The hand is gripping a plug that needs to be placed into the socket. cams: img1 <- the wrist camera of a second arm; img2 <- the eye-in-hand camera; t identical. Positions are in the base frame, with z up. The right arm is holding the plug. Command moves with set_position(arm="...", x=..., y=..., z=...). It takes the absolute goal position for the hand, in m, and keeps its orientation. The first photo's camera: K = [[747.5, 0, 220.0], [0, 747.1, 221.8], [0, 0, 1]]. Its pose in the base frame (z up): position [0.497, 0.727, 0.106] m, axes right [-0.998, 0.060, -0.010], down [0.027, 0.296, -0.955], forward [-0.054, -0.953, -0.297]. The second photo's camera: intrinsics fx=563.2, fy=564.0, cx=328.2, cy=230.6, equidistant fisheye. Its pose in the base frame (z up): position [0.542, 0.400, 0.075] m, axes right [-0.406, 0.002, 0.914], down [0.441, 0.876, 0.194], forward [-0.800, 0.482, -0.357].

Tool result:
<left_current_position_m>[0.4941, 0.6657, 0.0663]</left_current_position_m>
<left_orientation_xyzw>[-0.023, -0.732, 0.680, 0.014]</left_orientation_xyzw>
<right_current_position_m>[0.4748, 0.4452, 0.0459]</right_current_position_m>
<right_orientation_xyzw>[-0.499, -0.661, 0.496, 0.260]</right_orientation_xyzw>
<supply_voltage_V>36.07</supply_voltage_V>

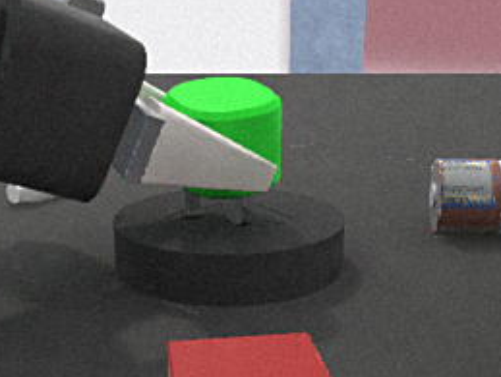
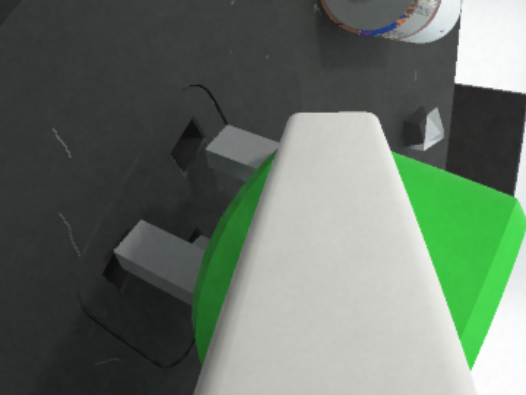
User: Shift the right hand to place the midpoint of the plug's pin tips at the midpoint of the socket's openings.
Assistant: set_position(arm="right", x=0.4737, y=0.4468, z=0.0439)
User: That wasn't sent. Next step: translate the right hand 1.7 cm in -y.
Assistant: set_position(arm="right", x=0.4748, y=0.4282, z=0.0459)
